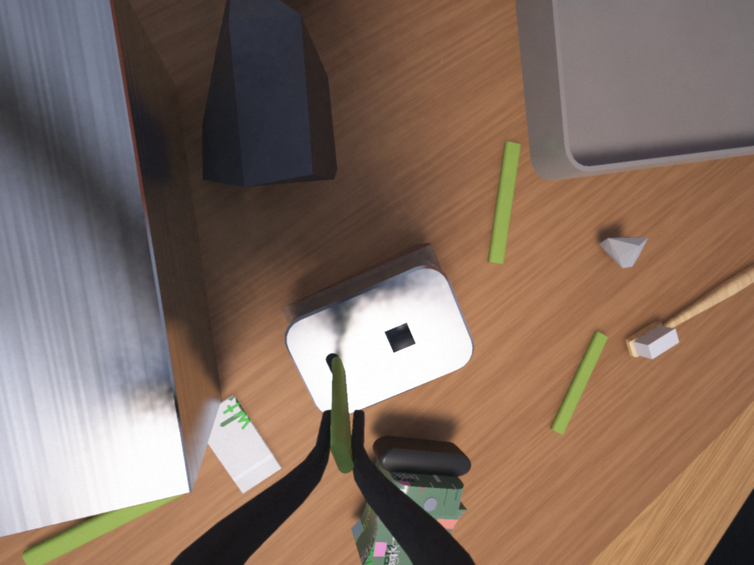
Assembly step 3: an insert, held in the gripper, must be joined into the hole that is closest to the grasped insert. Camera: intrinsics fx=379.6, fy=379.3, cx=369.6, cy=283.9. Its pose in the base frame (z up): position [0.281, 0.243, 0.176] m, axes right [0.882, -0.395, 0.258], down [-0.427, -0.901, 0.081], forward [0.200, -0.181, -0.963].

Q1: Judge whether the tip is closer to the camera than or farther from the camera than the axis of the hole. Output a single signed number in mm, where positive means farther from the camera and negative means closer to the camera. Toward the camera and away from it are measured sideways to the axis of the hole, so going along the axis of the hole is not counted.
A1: +0.4

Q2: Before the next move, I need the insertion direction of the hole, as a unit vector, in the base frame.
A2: [0.25, 0.00, -0.97]

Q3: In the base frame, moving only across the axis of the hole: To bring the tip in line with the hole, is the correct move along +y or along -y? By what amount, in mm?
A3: 1.2 mm +y

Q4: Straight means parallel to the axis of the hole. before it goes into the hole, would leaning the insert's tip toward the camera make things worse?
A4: no

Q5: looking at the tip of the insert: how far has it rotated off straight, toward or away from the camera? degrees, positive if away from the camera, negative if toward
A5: +3°

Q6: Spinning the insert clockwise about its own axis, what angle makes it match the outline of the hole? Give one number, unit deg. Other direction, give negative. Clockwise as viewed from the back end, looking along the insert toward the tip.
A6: -3

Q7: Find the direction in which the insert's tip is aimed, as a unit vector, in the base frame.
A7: [0.17, -0.02, -0.98]

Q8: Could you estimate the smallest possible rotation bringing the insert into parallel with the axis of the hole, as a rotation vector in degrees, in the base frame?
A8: [1, -5, 0]

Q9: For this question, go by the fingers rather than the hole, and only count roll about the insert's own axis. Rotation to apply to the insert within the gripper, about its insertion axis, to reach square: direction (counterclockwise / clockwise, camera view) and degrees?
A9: clockwise, 20°
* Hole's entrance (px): (334, 365)
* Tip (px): (339, 366)
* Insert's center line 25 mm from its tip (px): (339, 393)
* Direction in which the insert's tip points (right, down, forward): [-0.09, -0.14, 0.99]
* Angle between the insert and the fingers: 7 deg
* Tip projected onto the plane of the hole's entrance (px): (339, 366)
